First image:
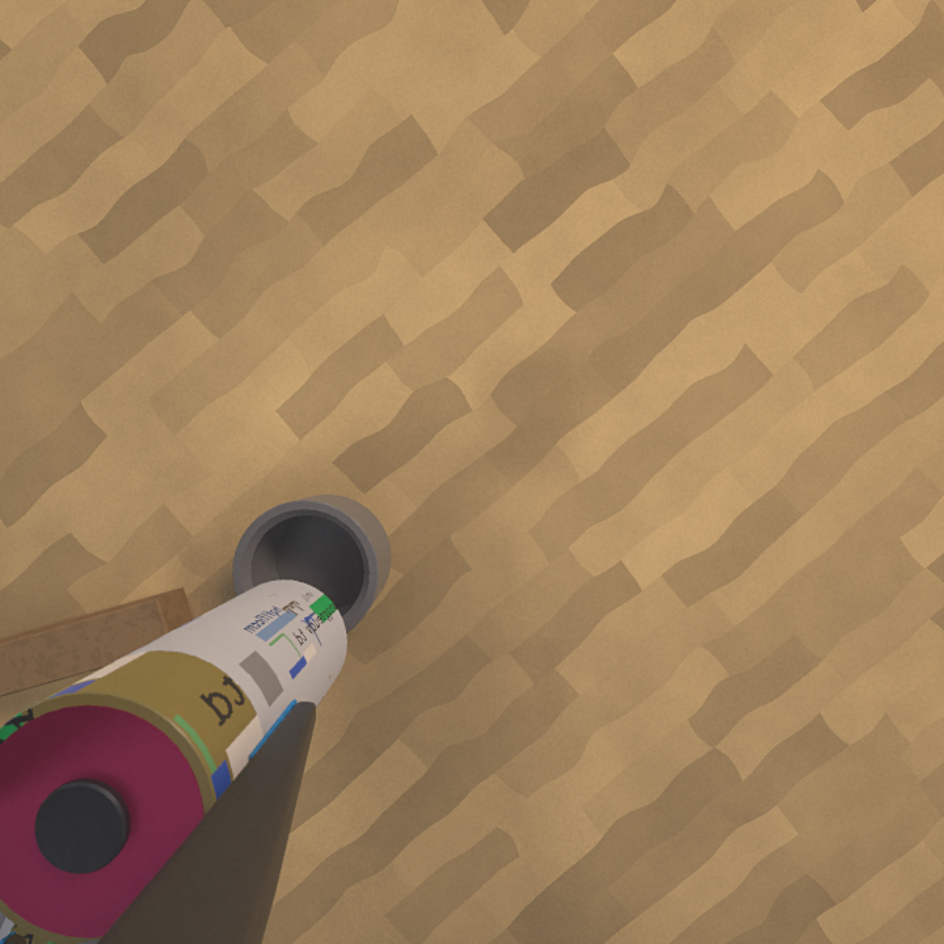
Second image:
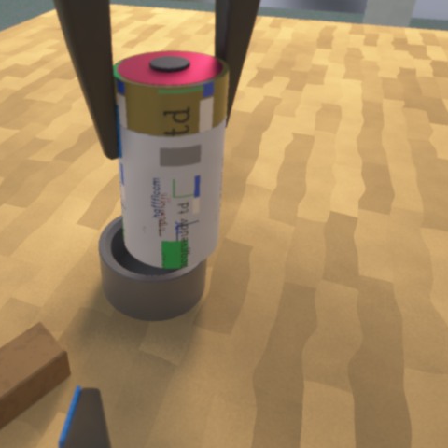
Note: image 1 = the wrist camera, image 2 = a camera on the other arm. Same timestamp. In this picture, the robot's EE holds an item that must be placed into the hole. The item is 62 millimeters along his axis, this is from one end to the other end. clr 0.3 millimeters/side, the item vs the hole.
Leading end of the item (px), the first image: (284, 642)
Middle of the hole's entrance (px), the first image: (305, 573)
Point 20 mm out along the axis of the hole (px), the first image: (275, 594)
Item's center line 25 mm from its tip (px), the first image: (234, 687)
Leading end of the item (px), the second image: (170, 235)
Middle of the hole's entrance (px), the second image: (153, 240)
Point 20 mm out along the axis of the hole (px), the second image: (152, 199)
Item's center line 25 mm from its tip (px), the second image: (170, 175)
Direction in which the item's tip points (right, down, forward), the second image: [0.03, 0.86, 0.50]
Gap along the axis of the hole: 14 mm
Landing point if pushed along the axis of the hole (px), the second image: (170, 264)
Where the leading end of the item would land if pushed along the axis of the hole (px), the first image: (304, 622)
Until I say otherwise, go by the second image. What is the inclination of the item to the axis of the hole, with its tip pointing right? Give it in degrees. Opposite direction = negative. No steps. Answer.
1
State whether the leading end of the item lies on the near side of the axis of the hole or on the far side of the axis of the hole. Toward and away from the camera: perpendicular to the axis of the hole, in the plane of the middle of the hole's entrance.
Near side
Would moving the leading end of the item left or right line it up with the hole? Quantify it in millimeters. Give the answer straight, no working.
Left, 7 mm
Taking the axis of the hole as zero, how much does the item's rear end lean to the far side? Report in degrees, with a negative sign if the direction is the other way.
2
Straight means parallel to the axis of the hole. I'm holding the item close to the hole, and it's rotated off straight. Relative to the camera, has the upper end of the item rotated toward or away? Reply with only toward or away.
away
